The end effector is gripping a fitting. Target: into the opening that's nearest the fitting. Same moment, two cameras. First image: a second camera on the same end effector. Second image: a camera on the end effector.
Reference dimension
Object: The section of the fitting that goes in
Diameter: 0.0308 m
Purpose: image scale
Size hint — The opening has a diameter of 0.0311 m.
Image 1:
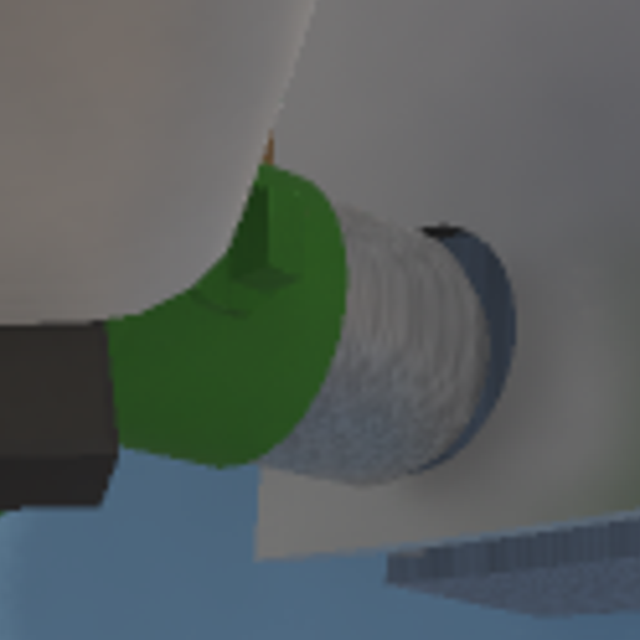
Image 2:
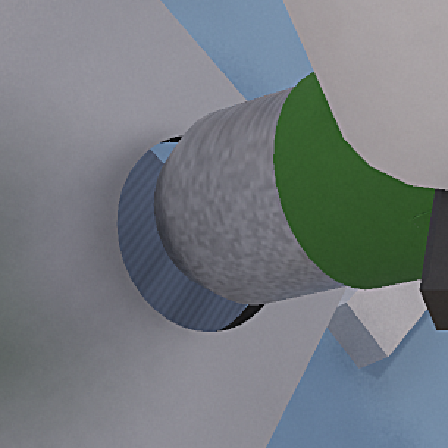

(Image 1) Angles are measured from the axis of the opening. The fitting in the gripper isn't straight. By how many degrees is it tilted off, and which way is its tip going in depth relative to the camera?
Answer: 2°, tip toward the camera
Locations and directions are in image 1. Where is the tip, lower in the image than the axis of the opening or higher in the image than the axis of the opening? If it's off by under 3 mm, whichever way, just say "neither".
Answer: neither
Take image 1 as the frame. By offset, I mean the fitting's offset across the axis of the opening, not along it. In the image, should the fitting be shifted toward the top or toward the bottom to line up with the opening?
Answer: Toward the top
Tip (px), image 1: (413, 367)
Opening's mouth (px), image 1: (417, 348)
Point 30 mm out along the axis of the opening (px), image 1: (235, 288)
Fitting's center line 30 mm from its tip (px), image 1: (220, 311)
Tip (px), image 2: (221, 212)
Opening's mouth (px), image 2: (208, 231)
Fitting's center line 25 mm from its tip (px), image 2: (348, 178)
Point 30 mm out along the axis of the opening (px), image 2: (358, 186)
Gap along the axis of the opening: 1.6 mm
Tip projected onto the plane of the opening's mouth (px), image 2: (214, 214)
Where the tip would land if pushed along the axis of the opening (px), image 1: (422, 370)
